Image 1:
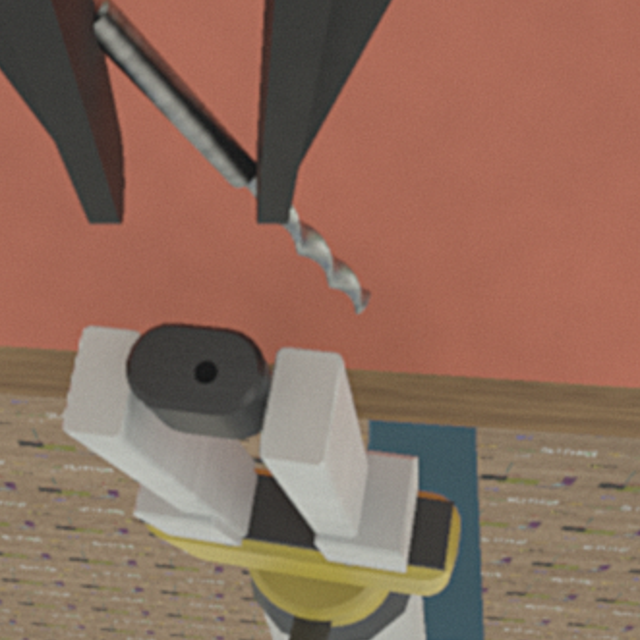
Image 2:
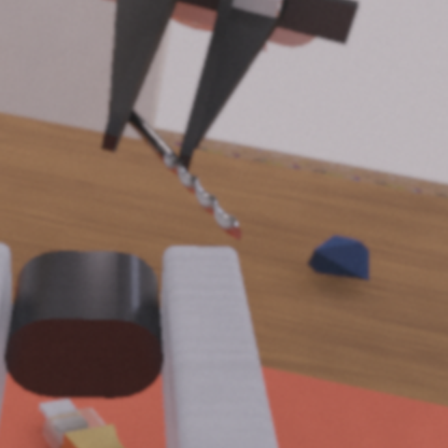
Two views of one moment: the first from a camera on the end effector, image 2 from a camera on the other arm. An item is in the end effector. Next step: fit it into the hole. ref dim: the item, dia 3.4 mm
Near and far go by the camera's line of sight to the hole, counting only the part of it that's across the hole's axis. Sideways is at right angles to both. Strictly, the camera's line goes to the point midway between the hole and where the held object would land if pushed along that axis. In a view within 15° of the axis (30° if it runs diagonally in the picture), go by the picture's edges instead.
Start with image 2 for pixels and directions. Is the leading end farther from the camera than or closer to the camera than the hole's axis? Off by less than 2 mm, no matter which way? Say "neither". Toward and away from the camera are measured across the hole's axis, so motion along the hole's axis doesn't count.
farther
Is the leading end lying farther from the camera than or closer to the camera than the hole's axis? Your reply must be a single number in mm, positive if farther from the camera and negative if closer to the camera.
+8.5
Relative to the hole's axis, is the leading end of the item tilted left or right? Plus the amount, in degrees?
20° right
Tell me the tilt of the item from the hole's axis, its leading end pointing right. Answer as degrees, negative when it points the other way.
+20
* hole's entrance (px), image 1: (205, 372)
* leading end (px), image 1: (362, 302)
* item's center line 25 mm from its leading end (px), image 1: (270, 202)
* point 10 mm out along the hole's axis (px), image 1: (191, 351)
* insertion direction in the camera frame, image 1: [0.20, 0.22, 0.95]
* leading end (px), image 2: (237, 232)
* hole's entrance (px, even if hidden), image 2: (102, 280)
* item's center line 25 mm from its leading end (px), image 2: (181, 171)
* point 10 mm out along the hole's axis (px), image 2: (103, 243)
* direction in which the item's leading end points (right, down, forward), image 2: [0.35, 0.34, -0.87]
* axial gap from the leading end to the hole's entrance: 21.9 mm
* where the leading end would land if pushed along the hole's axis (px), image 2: (254, 310)
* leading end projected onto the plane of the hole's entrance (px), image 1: (371, 357)
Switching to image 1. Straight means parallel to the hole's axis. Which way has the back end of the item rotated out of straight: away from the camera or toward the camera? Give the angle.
Away from the camera, 13°
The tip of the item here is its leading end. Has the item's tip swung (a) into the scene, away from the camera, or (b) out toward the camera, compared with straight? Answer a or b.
b
